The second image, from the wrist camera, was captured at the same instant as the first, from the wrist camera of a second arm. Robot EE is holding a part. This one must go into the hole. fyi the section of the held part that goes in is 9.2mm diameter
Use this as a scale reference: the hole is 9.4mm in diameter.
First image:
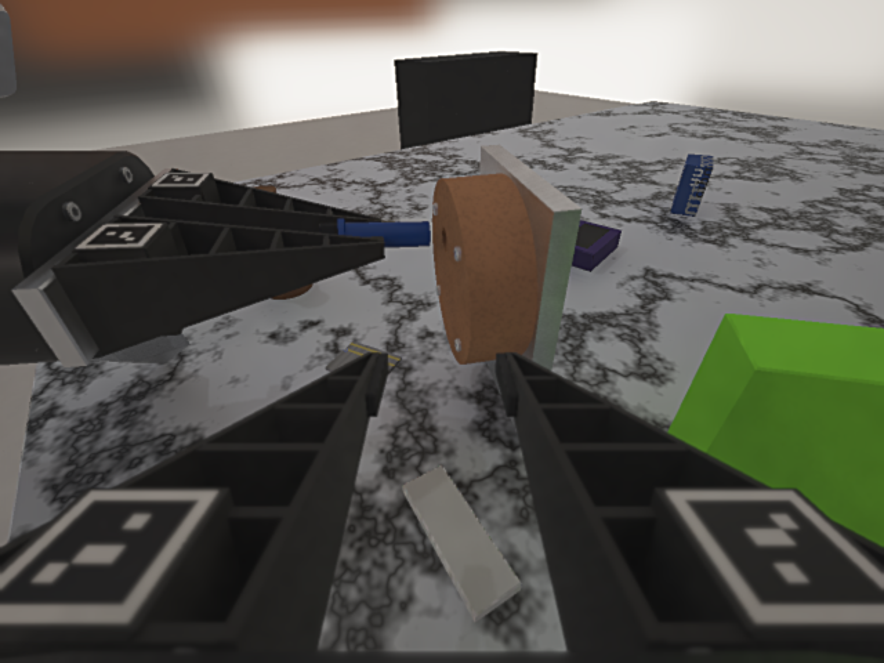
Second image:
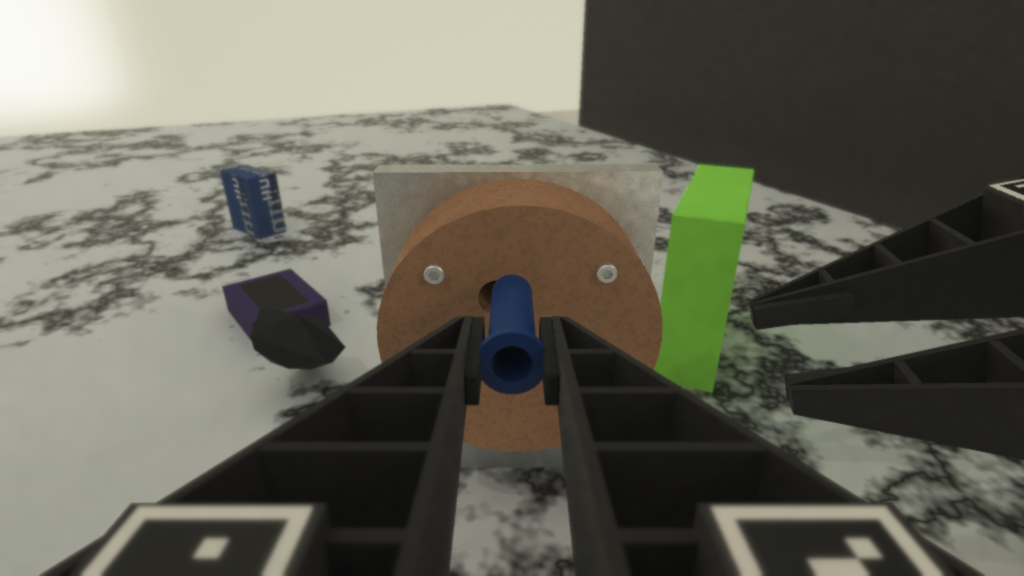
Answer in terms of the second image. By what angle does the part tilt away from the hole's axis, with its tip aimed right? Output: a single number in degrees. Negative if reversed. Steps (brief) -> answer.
Tip at [511, 293]
30 mm back along its center line: [511, 357]
If it were straight, that would be at [514, 368]
The difference has a component of 2.7 px left
At about 5.59 px/mm, that's 2.7 / 5.59 = 0.5 mm
Its rear end leans asin(0.5 / 30) = 1° that way, so its tip points right
Final answer: 1
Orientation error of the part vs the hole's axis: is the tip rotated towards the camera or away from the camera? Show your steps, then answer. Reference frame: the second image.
If it were straight, the part would be seen about 27° from end-on
It's seen about 23° from end-on
Its rear end leans 27 - 23 = 4° towards the camera, so its tip points away from the camera
Final answer: Away
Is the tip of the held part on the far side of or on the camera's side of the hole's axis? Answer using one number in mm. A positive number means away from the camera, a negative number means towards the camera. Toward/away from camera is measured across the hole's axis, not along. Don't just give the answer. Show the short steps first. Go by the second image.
The second image: tip at [511, 293], hole at [497, 297]
The first image: tip at [428, 233], hole at [444, 239]
Let g be the gap along the axis, d the offset away from the second image's camera, and s the offset to the right in the second image
s ≈ 3.4 mm
In the second image it looks -1.1 mm out along the axis: 0.46 g + 0.89 d - 0.02 s = -1.1
In the first image it looks 5.6 mm out along the axis: 0.99 g + 0.07 d - 0.15 s = 5.6
Solving: g = 6.5 mm, d = -4.5 mm
Final answer: -4.5
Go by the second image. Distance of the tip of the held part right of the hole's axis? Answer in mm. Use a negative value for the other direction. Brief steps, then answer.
Tip at [511, 293], hole at [497, 297]
Gap along the axis ≈ 6.5 mm
Pushed straight in, it lands at [511, 281]
Its miss has a component of 14.1 px right
Scale that way ≈ 4.16 px/mm
Offset = 14.1 / 4.16 = 3.4 mm
Final answer: 3.4
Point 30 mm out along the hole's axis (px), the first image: [366, 248]
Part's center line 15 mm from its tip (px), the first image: [388, 235]
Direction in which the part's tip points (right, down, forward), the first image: [0.98, -0.07, 0.17]
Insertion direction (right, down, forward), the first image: [0.98, -0.14, 0.14]
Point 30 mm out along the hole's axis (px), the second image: [496, 368]
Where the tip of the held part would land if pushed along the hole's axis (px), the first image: [446, 232]
